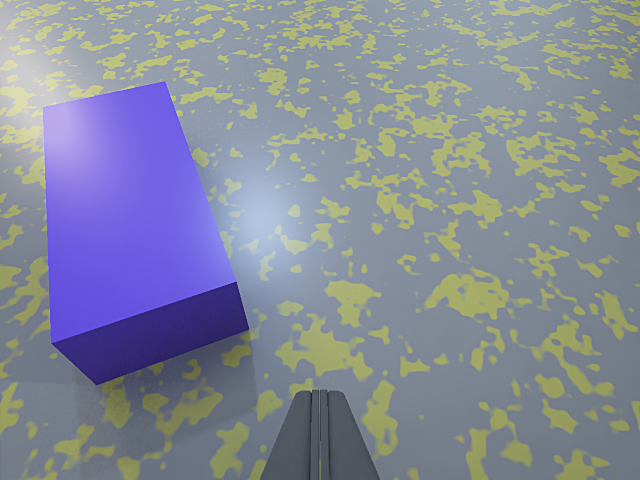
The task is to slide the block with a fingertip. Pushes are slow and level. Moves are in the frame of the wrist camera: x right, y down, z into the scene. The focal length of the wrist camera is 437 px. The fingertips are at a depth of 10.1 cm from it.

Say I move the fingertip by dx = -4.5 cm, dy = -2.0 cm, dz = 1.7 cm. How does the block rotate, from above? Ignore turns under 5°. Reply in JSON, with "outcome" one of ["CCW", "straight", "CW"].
{"outcome": "CW"}
